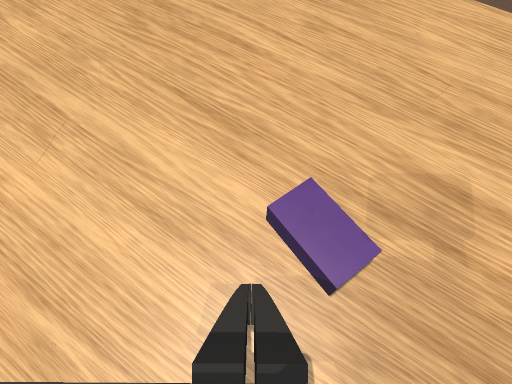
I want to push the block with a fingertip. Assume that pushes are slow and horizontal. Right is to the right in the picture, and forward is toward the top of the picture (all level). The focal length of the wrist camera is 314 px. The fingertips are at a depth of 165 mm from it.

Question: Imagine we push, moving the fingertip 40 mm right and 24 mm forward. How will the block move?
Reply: It slides, and turns counterclockwise by about 20° (seen from above).
